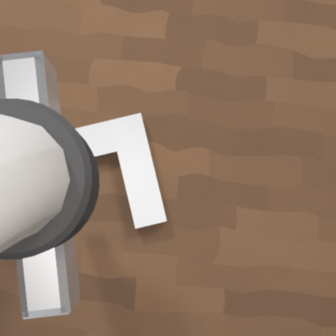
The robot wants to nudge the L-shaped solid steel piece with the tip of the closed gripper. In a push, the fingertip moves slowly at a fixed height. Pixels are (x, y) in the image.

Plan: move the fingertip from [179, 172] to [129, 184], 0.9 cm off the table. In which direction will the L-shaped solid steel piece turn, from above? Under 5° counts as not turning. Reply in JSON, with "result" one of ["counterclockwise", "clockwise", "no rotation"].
{"result": "clockwise"}
